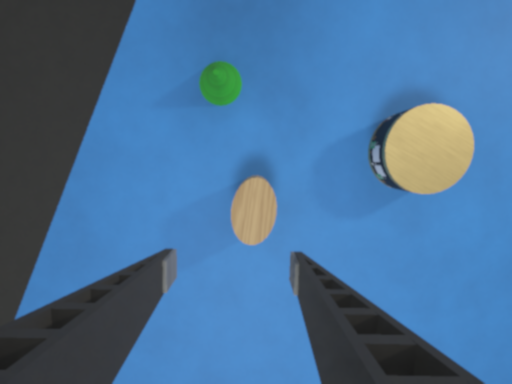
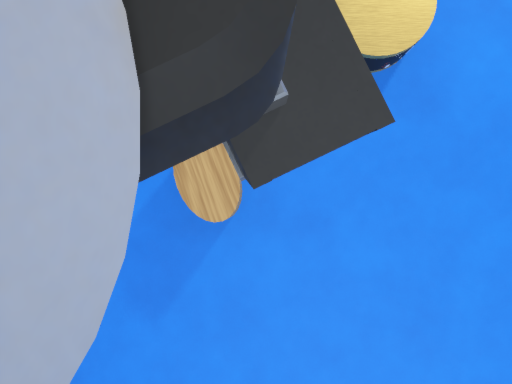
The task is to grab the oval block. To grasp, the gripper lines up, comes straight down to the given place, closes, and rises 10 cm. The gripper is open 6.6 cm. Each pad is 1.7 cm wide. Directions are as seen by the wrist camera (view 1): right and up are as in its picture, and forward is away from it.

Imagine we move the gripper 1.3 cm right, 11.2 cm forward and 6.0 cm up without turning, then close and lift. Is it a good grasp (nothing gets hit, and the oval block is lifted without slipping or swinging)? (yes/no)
no

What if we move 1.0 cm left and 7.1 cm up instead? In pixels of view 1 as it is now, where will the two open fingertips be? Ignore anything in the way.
(160, 142) and (272, 145)

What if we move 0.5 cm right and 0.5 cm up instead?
(186, 254) and (298, 256)

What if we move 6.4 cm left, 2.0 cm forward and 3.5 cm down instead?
(92, 305) and (190, 307)

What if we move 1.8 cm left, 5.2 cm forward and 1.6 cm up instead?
(176, 223) and (258, 225)
